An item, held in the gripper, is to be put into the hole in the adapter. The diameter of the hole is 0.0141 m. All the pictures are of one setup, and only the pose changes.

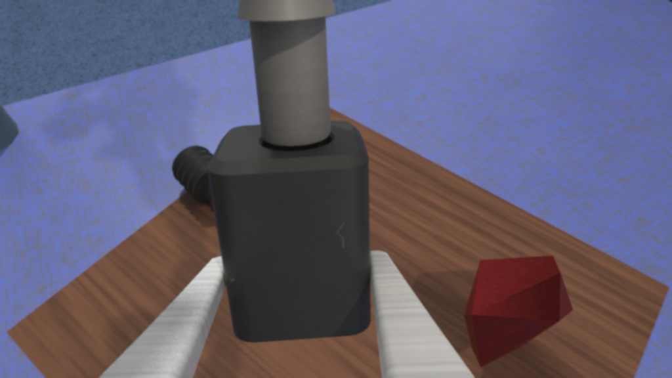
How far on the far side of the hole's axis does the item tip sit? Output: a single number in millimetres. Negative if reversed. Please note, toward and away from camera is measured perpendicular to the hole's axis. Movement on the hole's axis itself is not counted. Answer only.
0.0
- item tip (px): (296, 135)
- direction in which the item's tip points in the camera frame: [0.04, 0.91, 0.41]

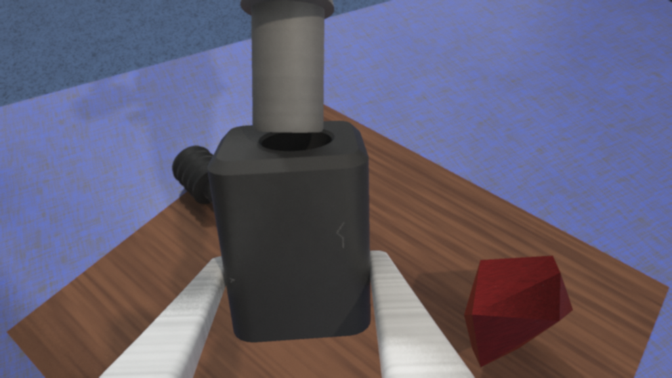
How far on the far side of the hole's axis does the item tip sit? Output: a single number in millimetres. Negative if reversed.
-1.3
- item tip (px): (288, 131)
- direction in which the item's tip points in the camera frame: [-0.01, 0.99, 0.15]
